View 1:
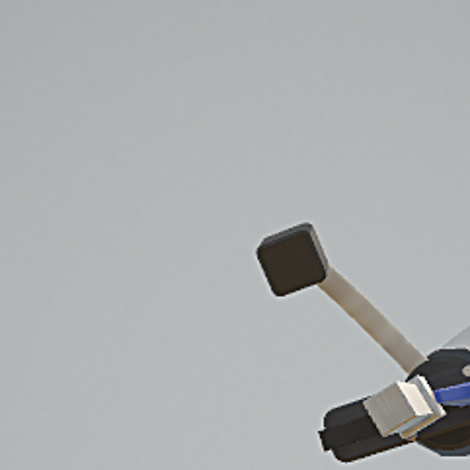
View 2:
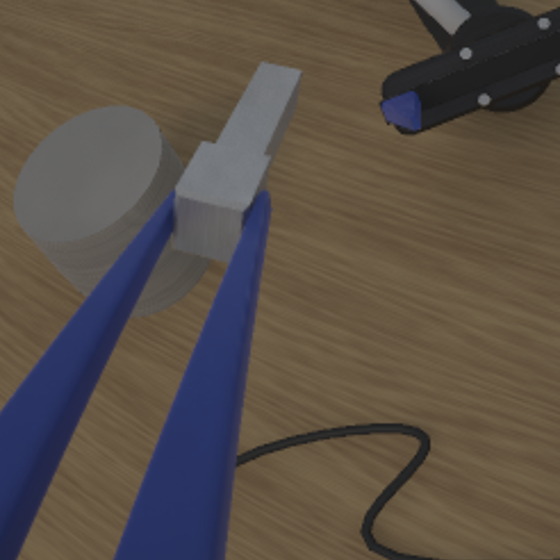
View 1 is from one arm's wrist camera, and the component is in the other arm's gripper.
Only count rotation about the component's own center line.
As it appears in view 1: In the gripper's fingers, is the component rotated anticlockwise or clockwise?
Anticlockwise
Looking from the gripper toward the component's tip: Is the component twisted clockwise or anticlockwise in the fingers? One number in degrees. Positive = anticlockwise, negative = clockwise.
-14
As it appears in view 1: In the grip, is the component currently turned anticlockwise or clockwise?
Anticlockwise
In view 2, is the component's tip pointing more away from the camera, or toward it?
Away
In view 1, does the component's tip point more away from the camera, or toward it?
Toward
